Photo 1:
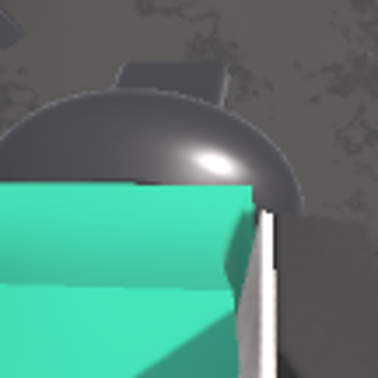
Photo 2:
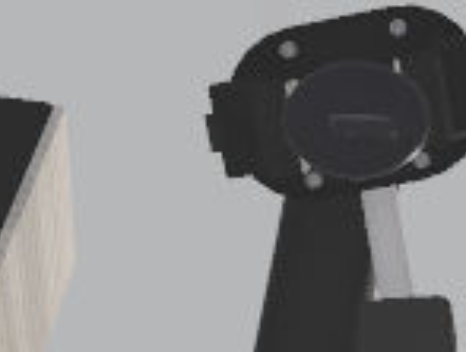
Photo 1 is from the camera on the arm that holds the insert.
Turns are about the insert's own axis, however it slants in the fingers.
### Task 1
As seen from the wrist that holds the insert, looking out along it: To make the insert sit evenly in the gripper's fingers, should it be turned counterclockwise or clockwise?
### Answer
clockwise

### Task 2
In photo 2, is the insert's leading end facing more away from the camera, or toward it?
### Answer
toward
